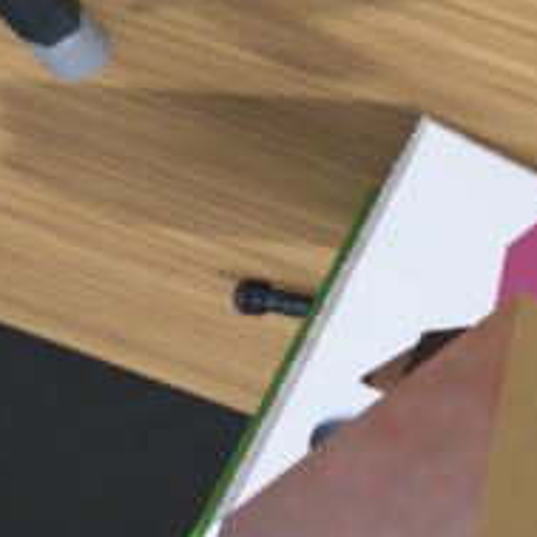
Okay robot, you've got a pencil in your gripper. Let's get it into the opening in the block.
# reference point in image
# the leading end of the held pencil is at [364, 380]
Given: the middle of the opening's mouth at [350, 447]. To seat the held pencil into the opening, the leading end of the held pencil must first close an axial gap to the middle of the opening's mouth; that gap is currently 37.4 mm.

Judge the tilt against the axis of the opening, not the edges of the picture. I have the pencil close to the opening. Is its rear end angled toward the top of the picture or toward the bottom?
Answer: Bottom
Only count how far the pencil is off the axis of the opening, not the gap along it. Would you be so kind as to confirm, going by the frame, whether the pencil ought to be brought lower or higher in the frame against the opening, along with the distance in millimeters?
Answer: Lower, 2 mm
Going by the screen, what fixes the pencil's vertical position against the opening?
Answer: Bring it lower
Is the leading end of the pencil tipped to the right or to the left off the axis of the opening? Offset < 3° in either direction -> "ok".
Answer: left
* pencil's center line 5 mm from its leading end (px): [384, 378]
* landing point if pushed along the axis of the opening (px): [323, 427]
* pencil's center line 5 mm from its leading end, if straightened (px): [371, 372]
